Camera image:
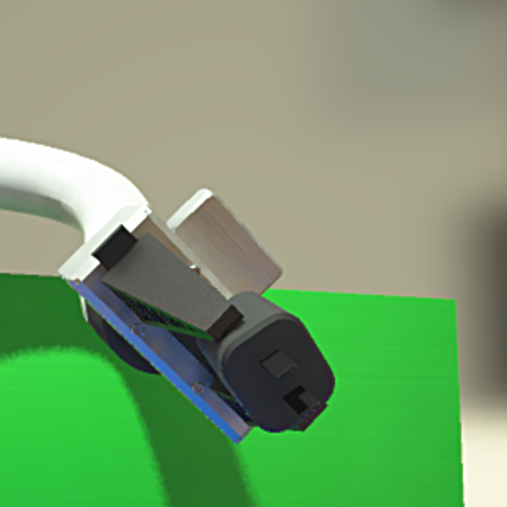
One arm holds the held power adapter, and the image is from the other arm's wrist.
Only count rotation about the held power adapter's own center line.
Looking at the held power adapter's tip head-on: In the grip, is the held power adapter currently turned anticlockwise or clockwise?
Clockwise
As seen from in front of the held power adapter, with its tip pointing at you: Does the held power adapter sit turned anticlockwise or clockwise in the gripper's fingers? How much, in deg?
10° clockwise
